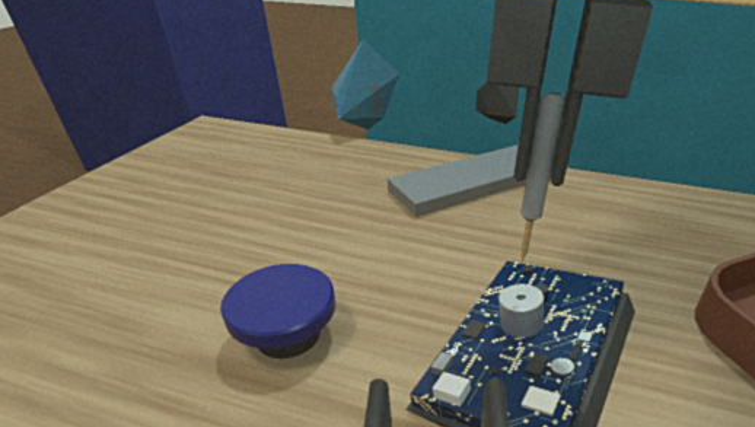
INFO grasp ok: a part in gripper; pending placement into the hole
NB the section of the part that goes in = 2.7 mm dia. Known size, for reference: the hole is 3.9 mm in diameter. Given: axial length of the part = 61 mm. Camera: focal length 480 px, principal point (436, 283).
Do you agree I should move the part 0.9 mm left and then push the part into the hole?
No. Tilt the part's tail end 10 degrees left, pivoting on its tip. Then make that move, and guide it straight in.
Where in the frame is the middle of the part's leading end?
(522, 261)
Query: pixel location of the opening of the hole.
(521, 296)
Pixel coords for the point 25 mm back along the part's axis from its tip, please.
(533, 201)
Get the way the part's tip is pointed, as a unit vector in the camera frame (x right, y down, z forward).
[-0.05, 0.80, 0.60]
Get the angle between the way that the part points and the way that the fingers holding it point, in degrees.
0
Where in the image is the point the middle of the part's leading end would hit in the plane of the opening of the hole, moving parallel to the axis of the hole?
(523, 296)
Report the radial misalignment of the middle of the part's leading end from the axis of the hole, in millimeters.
1.0
